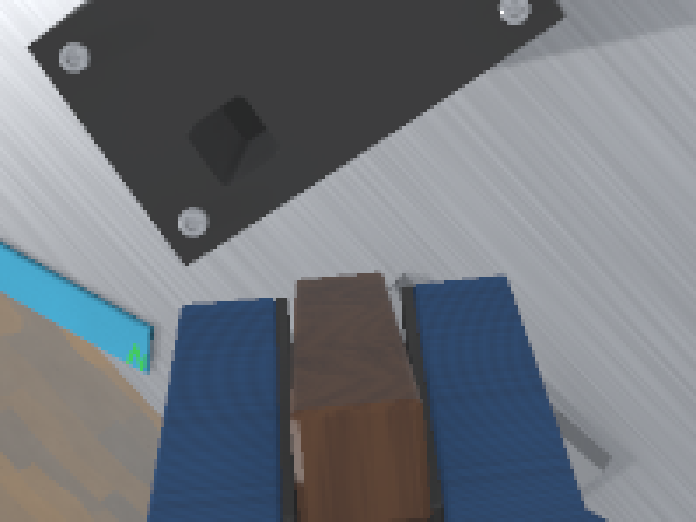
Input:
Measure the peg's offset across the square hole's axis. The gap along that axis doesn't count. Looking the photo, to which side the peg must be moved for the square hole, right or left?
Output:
Left
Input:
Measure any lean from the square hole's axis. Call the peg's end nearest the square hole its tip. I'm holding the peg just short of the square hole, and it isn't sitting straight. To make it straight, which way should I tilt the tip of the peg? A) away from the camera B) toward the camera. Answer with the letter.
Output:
B
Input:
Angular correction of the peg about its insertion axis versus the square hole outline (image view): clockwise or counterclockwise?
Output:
counterclockwise
